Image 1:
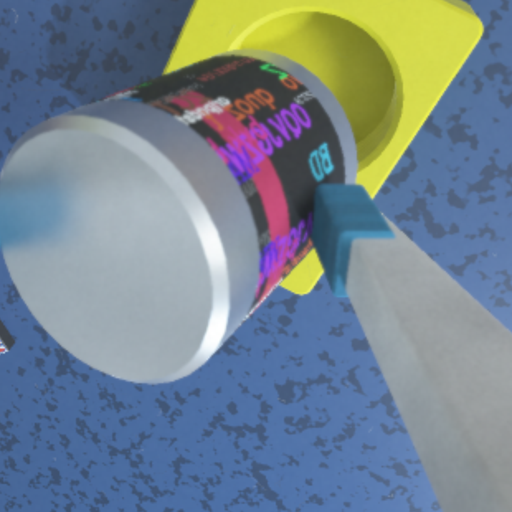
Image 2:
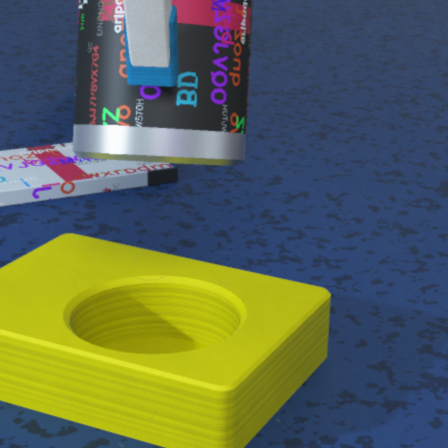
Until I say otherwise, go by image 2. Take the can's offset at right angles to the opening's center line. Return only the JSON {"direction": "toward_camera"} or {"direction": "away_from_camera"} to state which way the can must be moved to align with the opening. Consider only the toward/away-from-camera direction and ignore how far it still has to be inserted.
{"direction": "toward_camera"}
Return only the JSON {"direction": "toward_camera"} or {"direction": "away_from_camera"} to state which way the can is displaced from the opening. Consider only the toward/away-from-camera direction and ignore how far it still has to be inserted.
{"direction": "away_from_camera"}
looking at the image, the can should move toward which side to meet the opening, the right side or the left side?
the left side
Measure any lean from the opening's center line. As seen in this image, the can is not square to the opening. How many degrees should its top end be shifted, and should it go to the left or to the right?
3 degrees, to the left
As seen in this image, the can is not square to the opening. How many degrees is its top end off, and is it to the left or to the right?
3 degrees, to the right
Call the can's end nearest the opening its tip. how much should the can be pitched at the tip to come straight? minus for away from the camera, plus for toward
-17°
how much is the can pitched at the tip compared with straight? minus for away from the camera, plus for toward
+17°
